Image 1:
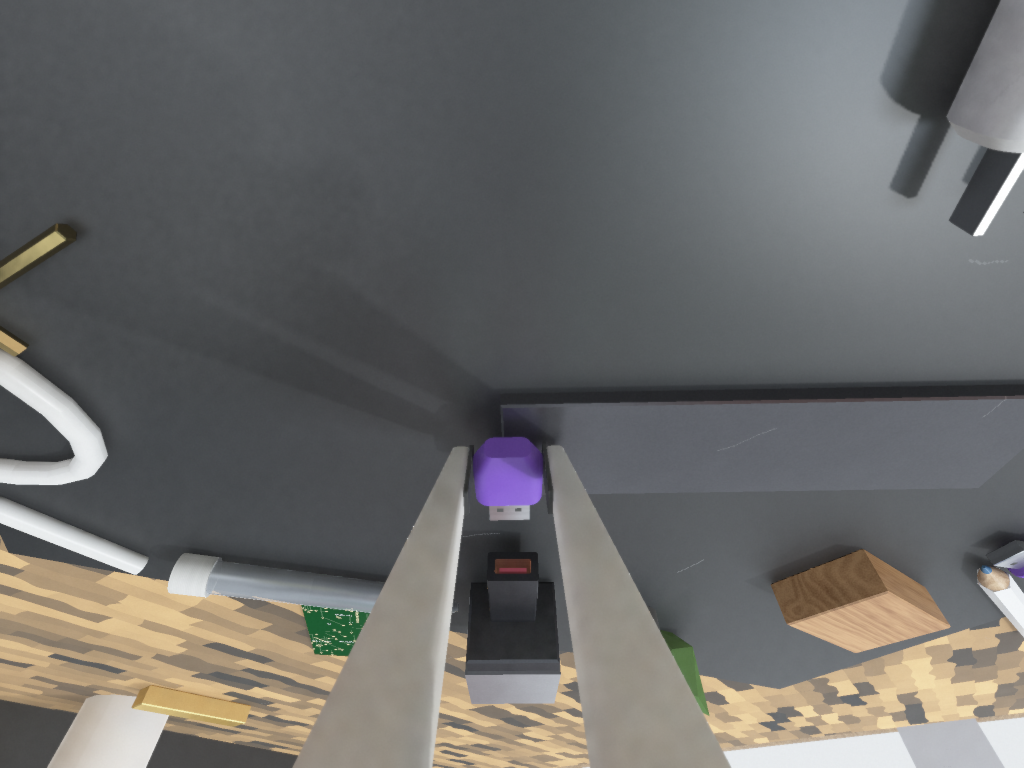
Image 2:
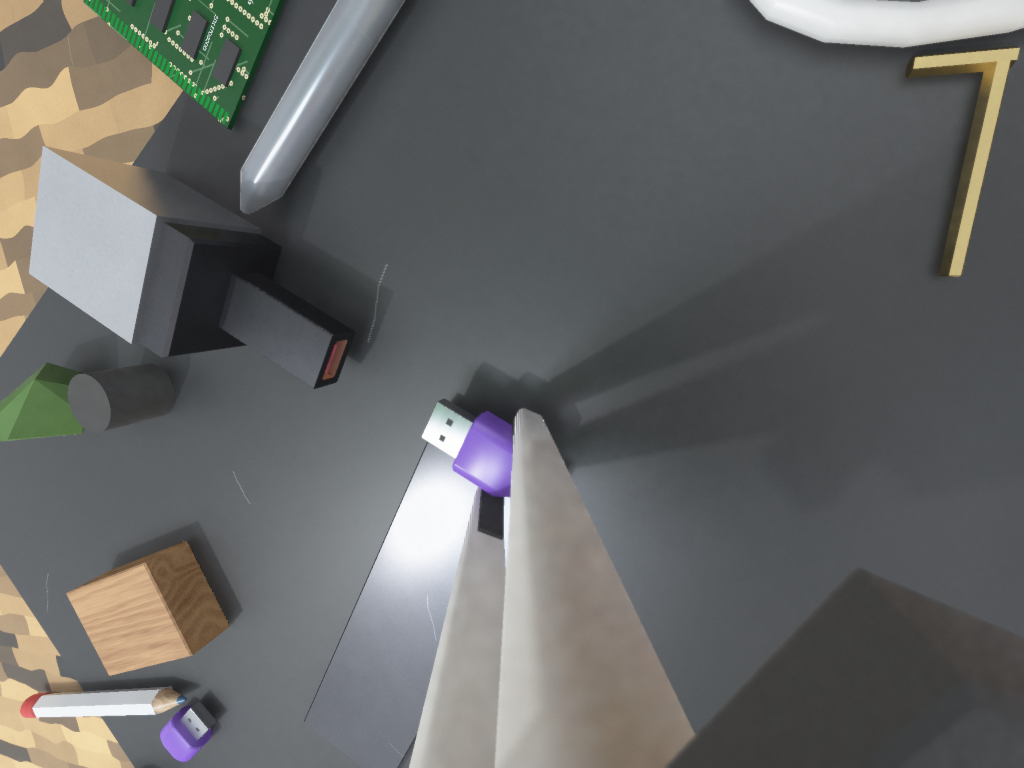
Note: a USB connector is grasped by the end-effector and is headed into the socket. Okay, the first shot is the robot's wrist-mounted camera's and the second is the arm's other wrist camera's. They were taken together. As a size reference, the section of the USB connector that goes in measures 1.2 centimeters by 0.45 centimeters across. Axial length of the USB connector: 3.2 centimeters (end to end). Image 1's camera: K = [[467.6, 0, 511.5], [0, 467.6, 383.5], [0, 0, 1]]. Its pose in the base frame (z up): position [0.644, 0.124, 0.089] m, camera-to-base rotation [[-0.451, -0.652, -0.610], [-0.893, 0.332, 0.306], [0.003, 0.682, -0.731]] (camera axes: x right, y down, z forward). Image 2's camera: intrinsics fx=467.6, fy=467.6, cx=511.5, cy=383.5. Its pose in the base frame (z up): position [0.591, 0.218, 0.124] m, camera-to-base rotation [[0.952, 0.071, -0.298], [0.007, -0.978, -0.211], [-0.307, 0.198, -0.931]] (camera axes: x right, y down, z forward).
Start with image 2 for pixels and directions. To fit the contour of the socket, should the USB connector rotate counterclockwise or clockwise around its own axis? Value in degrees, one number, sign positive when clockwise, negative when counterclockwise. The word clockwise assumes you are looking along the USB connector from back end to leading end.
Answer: 1
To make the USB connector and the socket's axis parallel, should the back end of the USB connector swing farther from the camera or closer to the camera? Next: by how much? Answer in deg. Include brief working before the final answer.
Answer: If it were straight, the USB connector would be seen about 74° from end-on
It's seen about 74° from end-on
Its back end leans 74 - 74 = 0°
Final answer: 0°
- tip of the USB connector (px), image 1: (509, 513)
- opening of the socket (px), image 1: (512, 566)
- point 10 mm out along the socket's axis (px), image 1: (512, 552)
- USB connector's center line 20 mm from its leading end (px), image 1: (508, 474)
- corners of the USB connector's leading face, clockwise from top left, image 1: (489, 507), (528, 506), (529, 520), (489, 520)
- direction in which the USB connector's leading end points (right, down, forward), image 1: [0.01, 0.73, 0.68]
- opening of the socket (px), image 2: (335, 359)
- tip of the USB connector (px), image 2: (432, 417)
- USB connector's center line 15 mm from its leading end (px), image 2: (477, 445)
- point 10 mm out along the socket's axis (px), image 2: (362, 377)
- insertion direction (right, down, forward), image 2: [-0.85, -0.50, 0.17]
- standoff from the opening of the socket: 34.1 mm
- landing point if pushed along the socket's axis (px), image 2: (336, 356)
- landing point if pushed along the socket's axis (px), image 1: (509, 566)
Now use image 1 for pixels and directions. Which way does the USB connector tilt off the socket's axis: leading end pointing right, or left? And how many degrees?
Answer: 1° right
